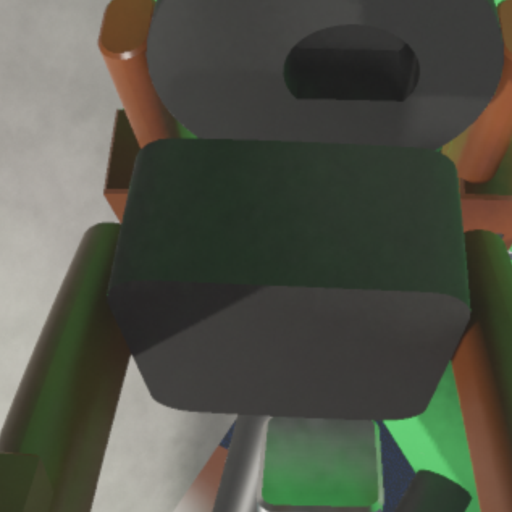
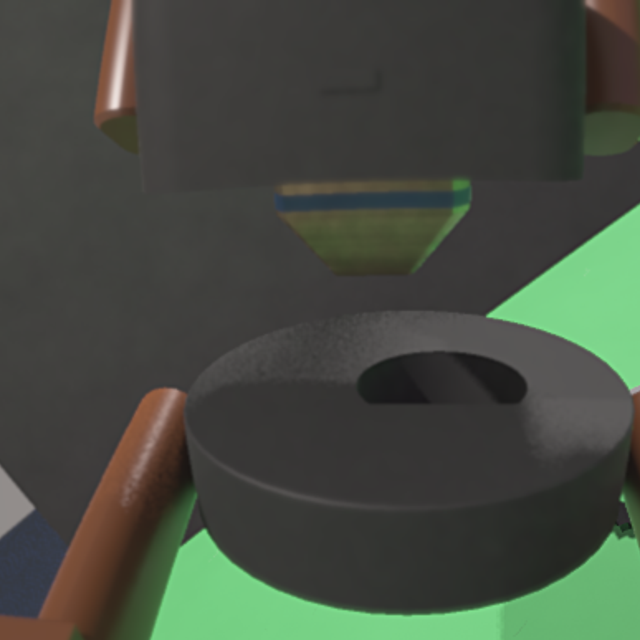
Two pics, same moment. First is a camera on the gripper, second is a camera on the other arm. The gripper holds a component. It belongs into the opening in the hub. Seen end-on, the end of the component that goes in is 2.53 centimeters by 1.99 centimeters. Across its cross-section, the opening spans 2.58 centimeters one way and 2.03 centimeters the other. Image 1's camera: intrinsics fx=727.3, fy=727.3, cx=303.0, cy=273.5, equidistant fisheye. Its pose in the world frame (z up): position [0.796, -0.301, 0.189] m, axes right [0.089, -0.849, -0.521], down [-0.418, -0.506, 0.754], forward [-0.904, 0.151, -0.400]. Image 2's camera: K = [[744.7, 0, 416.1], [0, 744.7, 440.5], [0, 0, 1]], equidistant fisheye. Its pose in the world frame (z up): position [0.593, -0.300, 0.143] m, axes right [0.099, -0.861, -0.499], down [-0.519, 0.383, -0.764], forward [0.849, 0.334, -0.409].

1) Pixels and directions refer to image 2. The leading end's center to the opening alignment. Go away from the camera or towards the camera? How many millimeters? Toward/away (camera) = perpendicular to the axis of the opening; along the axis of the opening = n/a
away, 5 mm

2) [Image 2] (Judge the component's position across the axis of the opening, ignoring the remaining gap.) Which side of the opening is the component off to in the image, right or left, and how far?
Left, 9 mm

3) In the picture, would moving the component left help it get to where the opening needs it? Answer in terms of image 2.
No

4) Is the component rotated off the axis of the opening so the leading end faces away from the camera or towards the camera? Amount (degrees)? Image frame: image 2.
towards, 3°

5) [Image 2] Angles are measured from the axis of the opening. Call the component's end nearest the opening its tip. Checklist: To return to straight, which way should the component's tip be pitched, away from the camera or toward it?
The tip should be pitched 3° away from the camera.

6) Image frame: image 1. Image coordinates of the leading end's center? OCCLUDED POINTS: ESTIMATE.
(299, 169)

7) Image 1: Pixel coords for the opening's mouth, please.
(351, 74)

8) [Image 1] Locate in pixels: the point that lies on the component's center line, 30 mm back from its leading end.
(290, 319)

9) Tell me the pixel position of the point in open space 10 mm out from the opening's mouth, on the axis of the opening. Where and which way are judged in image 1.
(352, 114)

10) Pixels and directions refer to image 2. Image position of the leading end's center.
(374, 270)

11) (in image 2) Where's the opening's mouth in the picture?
(442, 382)

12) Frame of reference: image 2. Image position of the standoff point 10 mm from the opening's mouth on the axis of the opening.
(443, 319)

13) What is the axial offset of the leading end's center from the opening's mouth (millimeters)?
19 mm

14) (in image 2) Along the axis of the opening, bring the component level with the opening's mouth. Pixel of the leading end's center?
(377, 397)

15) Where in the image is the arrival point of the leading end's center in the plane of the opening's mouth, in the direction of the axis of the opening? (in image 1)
(301, 90)
